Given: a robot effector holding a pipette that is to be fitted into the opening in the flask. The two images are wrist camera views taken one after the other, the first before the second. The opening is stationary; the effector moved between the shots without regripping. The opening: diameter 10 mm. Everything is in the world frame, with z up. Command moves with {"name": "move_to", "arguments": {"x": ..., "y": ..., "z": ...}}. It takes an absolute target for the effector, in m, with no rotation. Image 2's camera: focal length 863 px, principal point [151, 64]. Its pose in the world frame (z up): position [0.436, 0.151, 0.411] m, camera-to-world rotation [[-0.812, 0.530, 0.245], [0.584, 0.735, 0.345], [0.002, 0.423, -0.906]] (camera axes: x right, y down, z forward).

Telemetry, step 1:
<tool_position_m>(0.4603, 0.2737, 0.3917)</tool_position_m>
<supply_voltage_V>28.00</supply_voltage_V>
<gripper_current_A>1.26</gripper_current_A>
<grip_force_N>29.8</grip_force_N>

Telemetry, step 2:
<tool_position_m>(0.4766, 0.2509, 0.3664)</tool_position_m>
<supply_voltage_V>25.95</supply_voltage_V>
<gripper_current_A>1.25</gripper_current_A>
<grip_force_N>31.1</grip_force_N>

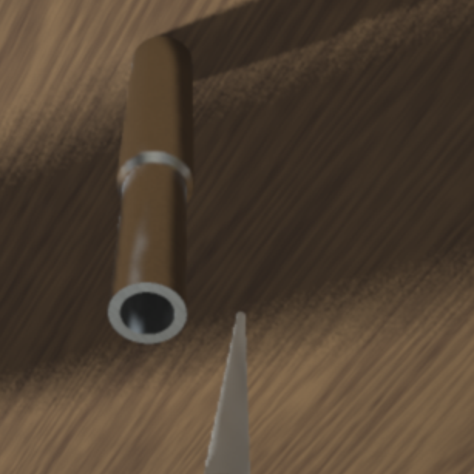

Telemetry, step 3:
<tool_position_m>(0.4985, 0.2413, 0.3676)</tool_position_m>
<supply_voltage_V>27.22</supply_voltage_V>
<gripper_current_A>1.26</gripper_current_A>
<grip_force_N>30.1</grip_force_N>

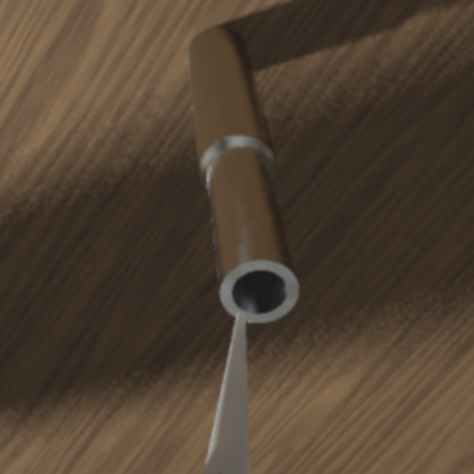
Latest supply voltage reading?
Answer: 27.22 V
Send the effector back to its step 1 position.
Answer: {"name": "move_to", "arguments": {"x": 0.4603, "y": 0.2737, "z": 0.3917}}
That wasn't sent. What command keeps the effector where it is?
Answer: {"name": "move_to", "arguments": {"x": 0.4985, "y": 0.2413, "z": 0.3676}}
